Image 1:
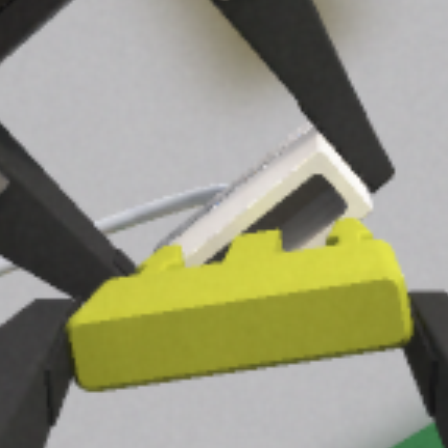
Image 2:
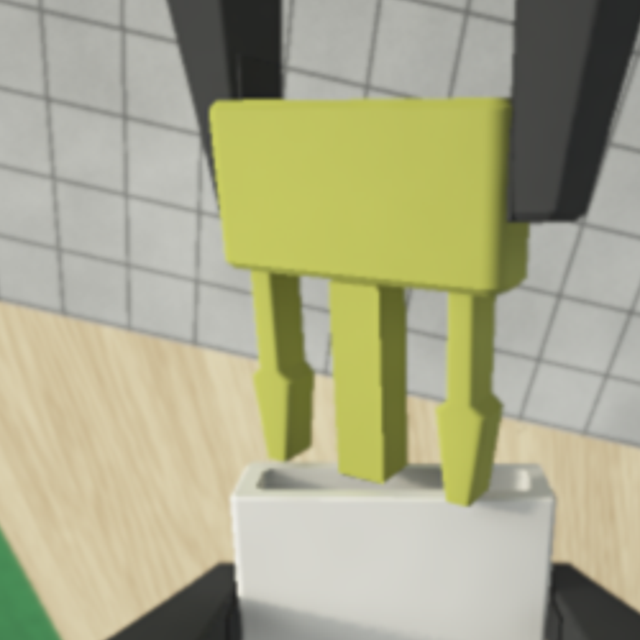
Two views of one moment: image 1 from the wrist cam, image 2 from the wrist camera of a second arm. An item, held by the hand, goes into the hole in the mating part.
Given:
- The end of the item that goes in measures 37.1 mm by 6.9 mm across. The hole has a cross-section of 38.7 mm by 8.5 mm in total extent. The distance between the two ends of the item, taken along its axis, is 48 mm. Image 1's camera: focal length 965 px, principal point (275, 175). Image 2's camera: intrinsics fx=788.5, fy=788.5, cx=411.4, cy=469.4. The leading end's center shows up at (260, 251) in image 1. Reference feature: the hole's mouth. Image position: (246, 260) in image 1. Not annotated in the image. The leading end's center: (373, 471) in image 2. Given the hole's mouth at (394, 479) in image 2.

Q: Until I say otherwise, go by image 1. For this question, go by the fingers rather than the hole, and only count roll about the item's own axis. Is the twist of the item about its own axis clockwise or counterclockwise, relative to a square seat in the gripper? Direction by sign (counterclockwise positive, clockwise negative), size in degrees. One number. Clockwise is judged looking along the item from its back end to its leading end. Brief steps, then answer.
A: Across its leading end, its midline runs from (163, 266) to (360, 236)
Square in the fingers, that would run from (161, 251) to (361, 251)
So it's rolled about 9° counterclockwise
Answer: 9

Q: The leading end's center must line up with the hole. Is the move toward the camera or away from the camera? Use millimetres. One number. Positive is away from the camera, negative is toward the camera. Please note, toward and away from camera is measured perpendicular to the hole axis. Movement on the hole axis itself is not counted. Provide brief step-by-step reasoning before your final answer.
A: Image 1: leading end at (260, 251), hole at (246, 260)
Image 2: leading end at (373, 471), hole at (394, 479)
Let g be the gap along the axis, d the offset away from image 1's camera, and s the offset to the right in image 1
s ≈ 2.2 mm
In image 1 it looks -1.8 mm out along the axis: 0.28 g + 0.96 d - 0.02 s = -1.8
In image 2 it looks 1.0 mm out along the axis: 0.93 g + 0.25 d + 0.27 s = 1.0
Solving: g = 1.0 mm, d = -2.1 mm
Answer: 2.1

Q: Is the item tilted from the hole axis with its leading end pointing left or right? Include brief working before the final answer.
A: Leading end at (260, 251)
30 mm back along its center line: (247, 296)
If it were straight, that would be at (254, 310)
The difference has a component of 8.5 px left
At about 7.34 px/mm, that's 8.5 / 7.34 = 1.2 mm
Its back end leans asin(1.2 / 30) = 2° that way, so its leading end points right
Answer: right

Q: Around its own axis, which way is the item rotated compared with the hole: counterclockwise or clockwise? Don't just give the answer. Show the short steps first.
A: Across its leading end, its midline runs from (163, 266) to (360, 236)
Matched to the hole, that would run from (185, 313) to (338, 189)
So it's rolled about 30° clockwise
Answer: clockwise

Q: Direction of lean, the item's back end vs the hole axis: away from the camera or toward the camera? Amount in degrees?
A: toward, 4°
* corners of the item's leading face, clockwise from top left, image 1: (159, 247), (356, 216), (363, 256), (166, 286)
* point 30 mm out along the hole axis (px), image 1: (236, 319)
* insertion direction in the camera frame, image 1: [0.02, -0.19, 0.98]
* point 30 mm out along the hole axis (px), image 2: (395, 263)
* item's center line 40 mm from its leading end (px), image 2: (364, 173)
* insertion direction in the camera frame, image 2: [-0.01, 0.93, 0.36]
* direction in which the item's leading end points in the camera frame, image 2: [0.01, 0.91, 0.42]
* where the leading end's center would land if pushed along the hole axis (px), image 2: (373, 478)
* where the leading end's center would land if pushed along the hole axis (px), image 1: (261, 250)
